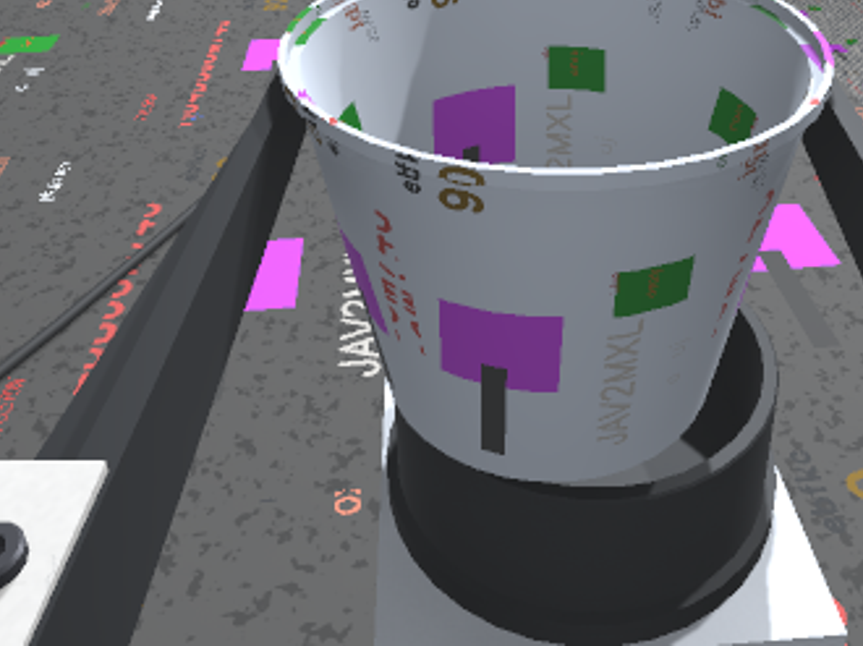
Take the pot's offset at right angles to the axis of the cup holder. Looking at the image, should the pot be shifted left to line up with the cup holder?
No

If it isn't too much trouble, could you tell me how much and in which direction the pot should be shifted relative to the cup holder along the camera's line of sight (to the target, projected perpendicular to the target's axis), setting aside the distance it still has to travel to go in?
11.8 mm away from the camera

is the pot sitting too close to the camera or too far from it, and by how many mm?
too close to the camera, 11.8 mm
